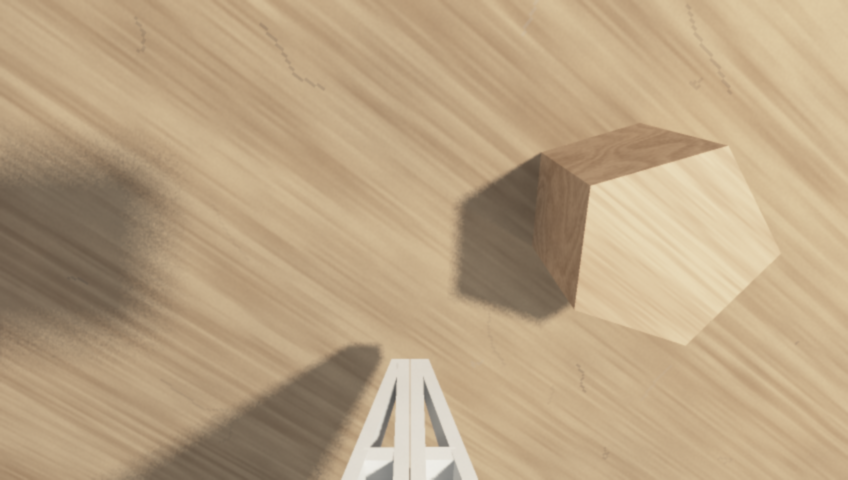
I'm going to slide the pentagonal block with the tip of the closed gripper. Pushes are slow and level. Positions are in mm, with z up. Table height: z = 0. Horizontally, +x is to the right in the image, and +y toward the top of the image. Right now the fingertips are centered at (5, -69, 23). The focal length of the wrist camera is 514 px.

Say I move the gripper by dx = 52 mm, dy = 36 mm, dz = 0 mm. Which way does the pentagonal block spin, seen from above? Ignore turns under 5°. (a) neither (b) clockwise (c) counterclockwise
a
